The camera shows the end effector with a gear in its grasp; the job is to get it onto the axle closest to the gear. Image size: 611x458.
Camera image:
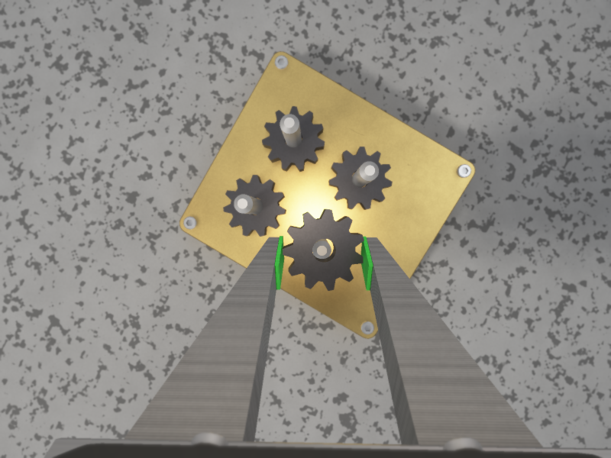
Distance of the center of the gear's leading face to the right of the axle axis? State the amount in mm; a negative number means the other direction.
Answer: 0.0
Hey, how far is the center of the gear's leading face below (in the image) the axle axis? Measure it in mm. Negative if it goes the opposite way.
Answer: -1.6
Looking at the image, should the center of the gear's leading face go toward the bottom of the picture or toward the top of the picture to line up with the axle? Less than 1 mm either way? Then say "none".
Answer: down
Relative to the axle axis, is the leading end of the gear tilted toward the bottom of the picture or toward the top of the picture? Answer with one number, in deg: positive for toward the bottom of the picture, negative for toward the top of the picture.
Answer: -2.5
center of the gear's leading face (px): [322, 247]
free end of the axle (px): [321, 250]
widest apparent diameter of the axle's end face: 10 px
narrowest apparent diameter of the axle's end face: 10 px
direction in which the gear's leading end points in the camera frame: [-0.04, -0.09, 0.99]
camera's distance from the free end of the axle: 13.0 cm
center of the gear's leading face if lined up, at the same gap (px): [322, 252]
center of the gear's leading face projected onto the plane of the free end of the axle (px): [321, 246]
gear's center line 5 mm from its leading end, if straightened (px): [322, 249]
